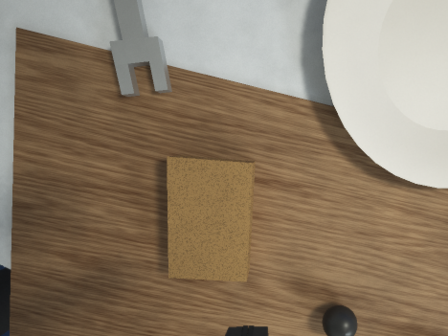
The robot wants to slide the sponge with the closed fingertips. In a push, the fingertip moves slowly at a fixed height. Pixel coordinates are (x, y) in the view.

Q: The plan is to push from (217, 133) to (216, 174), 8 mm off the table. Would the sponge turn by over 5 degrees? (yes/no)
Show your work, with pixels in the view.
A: In the view, it goes mostly down.
The center of mass is at (212, 218).
The push's line passes through the center of mass.
Pushing down, through the center of mass, slides it with almost no turn.
Answer: no
